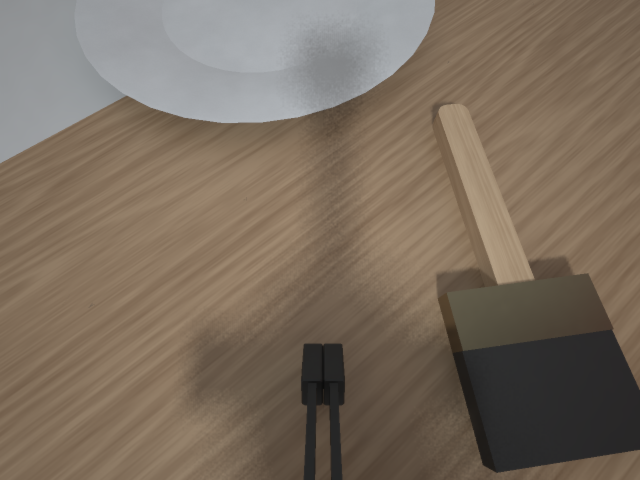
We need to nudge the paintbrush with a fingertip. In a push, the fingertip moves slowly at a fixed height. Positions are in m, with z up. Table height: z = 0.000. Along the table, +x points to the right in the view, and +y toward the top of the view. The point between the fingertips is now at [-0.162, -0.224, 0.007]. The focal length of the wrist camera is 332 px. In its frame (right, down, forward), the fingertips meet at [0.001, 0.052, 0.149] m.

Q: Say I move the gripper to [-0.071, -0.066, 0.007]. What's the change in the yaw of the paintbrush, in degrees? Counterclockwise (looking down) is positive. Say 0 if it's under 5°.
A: -12
